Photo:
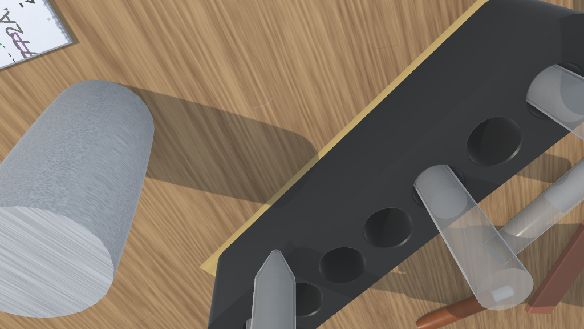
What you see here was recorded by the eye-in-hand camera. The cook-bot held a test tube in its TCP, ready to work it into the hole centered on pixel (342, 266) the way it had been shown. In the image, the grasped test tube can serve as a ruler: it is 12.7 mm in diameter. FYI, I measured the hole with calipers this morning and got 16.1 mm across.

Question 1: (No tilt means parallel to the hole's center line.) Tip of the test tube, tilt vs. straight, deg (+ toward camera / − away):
8°
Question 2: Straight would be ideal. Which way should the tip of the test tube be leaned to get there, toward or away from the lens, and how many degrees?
Away from the lens, 8°
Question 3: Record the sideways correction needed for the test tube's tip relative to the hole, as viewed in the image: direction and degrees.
Left, 3°
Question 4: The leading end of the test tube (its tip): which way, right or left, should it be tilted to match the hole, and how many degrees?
Left, 3°
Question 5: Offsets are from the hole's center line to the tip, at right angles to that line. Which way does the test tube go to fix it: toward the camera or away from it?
Away from the camera, 9.8 mm.
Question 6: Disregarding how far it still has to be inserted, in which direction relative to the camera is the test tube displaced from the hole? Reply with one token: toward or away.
toward
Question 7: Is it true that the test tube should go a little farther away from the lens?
Yes
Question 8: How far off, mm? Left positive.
21.6 mm
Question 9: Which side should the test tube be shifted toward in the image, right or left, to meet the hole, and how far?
Right, 21.6 mm
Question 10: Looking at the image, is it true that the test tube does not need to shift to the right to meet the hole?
No
